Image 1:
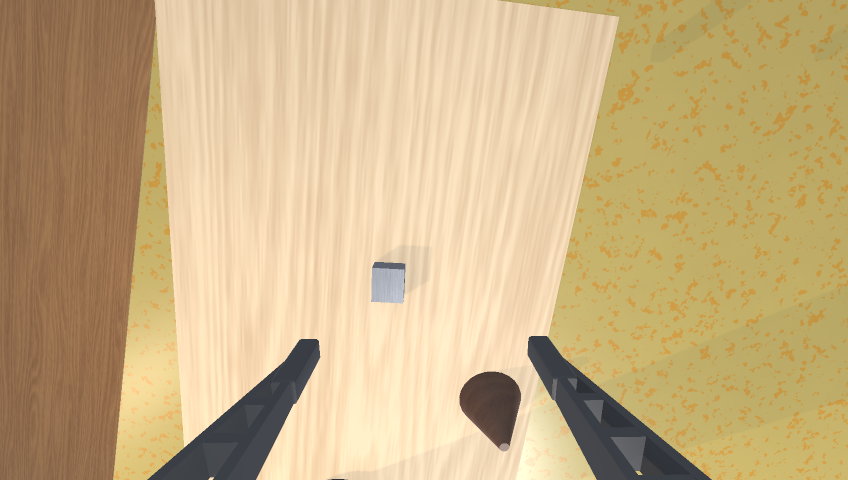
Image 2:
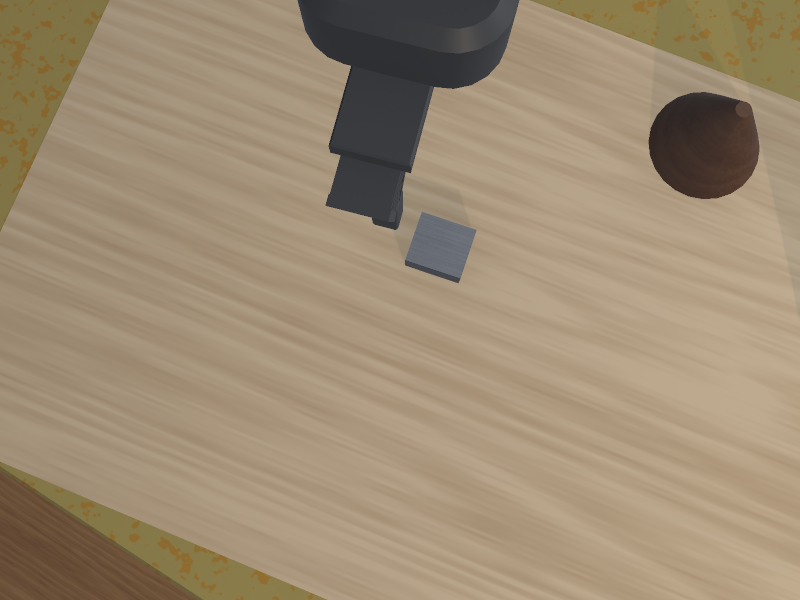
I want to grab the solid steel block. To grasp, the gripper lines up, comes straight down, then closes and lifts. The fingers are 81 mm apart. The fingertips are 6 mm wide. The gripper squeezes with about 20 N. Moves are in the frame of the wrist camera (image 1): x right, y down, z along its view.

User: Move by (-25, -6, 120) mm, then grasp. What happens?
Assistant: It's held firmly, and lifts cleanly.

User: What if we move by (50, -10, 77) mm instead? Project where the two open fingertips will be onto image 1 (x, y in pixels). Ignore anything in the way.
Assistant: (438, 292) and (567, 290)

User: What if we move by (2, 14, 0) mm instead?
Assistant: (325, 385) and (532, 382)

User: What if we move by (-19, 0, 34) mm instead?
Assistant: (303, 325) and (466, 323)

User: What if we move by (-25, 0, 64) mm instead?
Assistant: (311, 312) and (449, 310)

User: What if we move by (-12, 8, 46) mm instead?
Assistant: (324, 334) and (476, 332)

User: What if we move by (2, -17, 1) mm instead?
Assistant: (325, 303) and (531, 300)

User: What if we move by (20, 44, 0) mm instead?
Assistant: (370, 461) and (577, 458)

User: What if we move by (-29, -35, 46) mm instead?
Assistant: (292, 253) and (444, 251)
